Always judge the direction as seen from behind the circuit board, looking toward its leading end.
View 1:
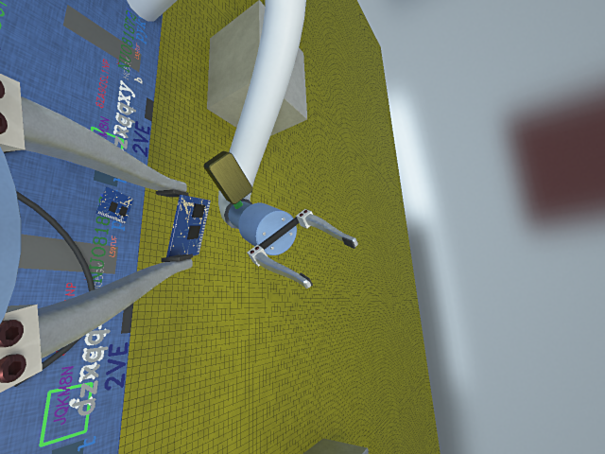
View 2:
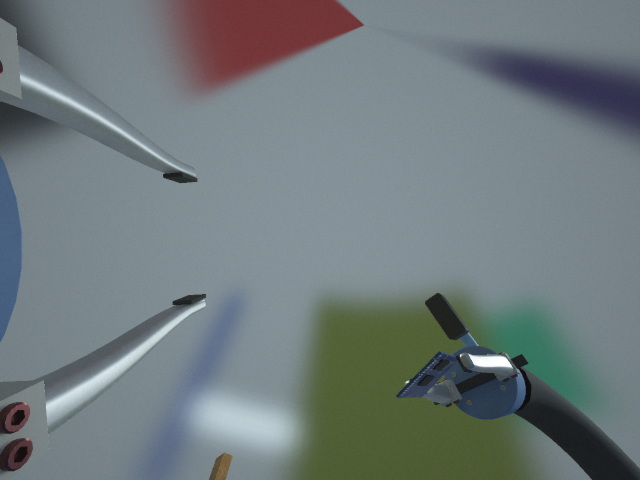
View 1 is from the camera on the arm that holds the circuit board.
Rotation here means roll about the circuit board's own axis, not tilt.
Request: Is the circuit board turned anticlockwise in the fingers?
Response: No

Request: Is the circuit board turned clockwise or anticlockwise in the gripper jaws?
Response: Clockwise

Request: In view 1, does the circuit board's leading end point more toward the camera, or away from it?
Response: Away
